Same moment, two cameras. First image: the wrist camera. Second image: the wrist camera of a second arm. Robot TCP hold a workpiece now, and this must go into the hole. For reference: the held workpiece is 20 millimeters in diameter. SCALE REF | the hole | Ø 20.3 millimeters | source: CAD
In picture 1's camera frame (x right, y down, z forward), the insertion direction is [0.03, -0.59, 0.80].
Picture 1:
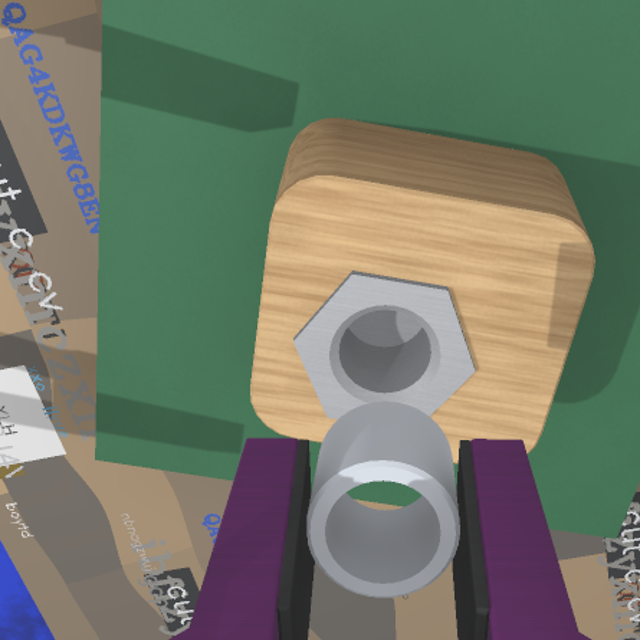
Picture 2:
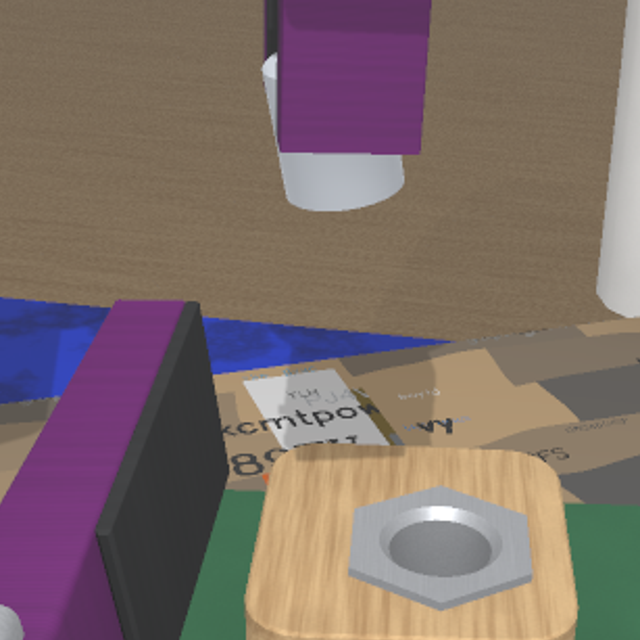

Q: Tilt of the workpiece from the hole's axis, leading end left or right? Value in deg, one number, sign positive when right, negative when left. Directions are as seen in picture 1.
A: 1
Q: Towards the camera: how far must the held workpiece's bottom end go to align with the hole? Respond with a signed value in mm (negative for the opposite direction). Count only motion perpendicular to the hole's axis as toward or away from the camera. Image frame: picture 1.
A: -20
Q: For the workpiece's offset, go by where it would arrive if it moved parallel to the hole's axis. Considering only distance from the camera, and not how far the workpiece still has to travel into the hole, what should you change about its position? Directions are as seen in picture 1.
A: Move it farther from the camera
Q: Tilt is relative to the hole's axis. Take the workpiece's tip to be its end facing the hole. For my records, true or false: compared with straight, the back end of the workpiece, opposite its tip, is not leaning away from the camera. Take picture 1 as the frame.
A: True
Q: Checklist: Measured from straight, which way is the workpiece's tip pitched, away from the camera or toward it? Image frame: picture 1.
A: The tip is pitched 10° away from the camera.
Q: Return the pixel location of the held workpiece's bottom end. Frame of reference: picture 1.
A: [385, 465]
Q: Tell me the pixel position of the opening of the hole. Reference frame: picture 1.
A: [384, 356]
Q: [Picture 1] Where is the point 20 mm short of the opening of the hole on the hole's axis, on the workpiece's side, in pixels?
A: [384, 403]
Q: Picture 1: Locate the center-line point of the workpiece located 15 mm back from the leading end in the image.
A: [383, 508]
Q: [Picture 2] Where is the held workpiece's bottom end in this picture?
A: [345, 186]
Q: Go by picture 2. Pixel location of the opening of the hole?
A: [441, 540]
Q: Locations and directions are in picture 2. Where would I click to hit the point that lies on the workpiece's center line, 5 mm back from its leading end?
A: [340, 158]
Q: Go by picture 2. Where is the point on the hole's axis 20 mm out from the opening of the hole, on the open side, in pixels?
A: [446, 452]
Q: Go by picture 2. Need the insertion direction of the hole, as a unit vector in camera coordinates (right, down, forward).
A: [-0.08, 0.87, 0.48]
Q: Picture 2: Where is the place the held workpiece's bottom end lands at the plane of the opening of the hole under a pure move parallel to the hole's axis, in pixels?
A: [338, 546]
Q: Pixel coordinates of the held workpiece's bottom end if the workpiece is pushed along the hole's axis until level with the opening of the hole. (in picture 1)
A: [386, 269]
